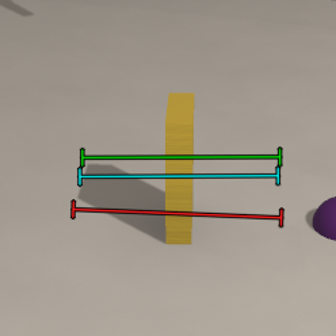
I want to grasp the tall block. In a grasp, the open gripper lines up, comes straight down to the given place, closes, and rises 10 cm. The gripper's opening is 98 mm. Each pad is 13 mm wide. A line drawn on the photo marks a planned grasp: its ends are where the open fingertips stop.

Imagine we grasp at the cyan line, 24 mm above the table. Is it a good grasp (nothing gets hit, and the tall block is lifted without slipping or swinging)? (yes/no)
yes
